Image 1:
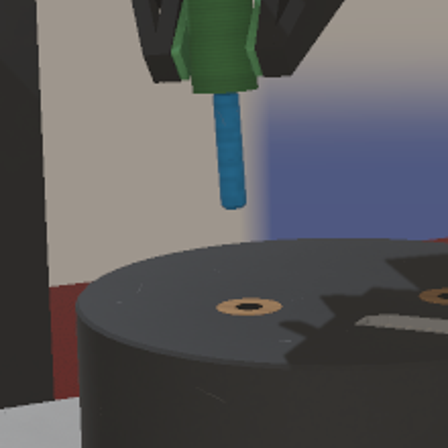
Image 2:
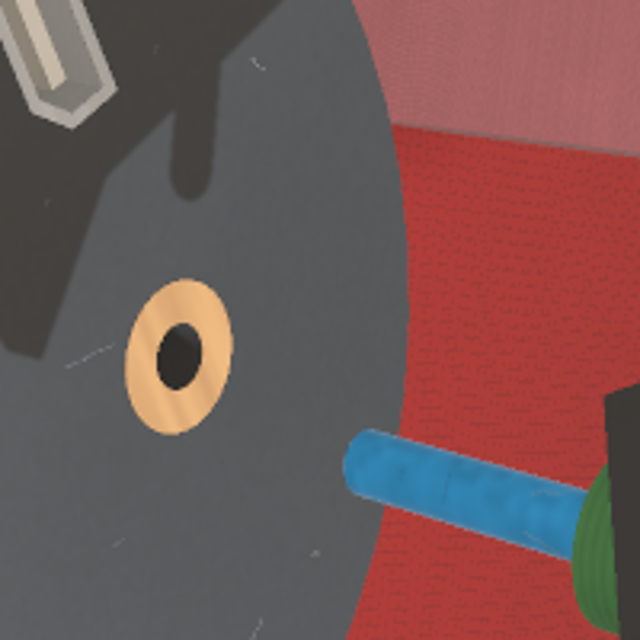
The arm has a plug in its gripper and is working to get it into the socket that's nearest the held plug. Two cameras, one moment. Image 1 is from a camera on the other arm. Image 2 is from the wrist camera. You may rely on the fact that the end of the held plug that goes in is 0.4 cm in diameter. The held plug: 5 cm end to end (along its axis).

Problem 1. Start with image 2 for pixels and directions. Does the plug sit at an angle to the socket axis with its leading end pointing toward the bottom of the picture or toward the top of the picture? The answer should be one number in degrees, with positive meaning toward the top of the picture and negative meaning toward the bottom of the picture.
1.4

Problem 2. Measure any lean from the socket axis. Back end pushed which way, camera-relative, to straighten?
Toward the camera.

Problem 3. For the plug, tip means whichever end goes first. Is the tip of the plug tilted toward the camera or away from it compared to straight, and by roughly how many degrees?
Toward the camera, 2.5°

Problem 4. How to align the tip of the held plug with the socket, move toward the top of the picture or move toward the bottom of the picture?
up

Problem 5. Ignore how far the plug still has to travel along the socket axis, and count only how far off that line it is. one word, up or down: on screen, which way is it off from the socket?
down
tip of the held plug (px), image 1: (234, 207)
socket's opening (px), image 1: (249, 306)
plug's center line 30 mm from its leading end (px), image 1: (219, 10)
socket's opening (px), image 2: (179, 356)
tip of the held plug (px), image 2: (356, 459)
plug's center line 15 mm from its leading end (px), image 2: (574, 524)
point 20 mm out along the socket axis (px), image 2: (428, 416)
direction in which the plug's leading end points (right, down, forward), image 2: [-0.68, -0.06, 0.73]
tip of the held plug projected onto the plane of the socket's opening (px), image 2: (177, 412)
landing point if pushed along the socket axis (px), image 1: (236, 302)

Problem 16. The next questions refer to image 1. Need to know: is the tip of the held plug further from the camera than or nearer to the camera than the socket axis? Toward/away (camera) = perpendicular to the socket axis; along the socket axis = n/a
further
